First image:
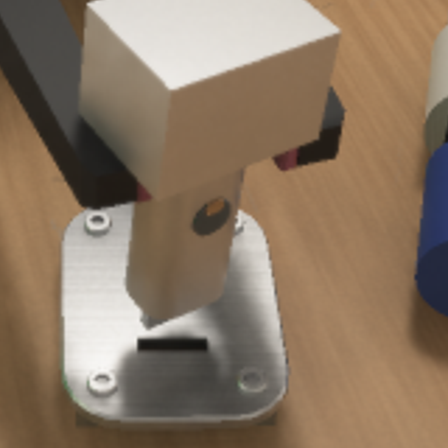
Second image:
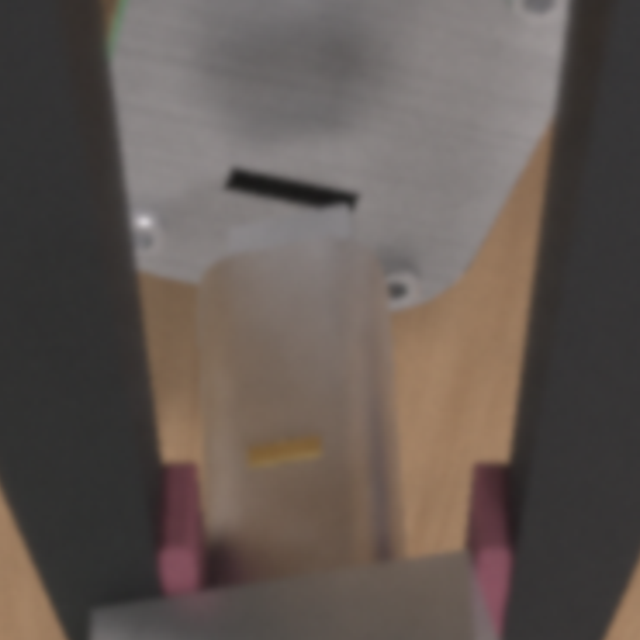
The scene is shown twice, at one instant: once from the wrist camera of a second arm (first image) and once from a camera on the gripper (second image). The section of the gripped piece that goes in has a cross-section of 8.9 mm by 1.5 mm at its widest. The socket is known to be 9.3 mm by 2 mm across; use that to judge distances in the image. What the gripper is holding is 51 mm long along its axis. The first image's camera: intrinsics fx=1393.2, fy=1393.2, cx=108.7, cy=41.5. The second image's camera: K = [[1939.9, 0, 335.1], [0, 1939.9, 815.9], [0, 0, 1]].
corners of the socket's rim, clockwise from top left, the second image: [233, 169], [357, 195], [349, 213], [227, 187]
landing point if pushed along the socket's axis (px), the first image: [168, 336]
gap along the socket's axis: 4.2 mm
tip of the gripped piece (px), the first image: [170, 315]
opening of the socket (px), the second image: [292, 191]
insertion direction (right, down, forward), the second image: [0.00, -0.91, 0.40]
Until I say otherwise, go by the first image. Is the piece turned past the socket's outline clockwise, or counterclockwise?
counterclockwise
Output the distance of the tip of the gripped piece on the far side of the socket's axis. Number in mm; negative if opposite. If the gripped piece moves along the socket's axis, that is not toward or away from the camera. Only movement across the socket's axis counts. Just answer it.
1.4
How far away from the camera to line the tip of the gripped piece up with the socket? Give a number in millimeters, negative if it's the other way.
-1.4
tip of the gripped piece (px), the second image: [290, 222]
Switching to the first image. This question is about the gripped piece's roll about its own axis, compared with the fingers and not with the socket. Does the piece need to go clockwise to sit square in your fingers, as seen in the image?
Yes
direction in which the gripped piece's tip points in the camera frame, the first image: [-0.07, 0.79, 0.60]
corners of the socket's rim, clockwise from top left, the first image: [138, 339], [206, 338], [207, 349], [139, 350]
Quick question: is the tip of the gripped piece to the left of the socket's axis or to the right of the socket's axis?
left
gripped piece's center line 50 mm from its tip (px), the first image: [213, 21]
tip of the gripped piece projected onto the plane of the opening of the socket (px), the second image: [291, 176]
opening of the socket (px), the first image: [172, 344]
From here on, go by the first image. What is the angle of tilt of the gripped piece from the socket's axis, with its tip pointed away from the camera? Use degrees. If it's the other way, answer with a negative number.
-1
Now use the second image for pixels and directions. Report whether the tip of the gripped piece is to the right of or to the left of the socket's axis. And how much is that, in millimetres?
left, 0.1 mm
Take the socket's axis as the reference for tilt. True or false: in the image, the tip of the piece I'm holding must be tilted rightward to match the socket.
True
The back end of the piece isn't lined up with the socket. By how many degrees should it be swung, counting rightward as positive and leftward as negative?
-3°
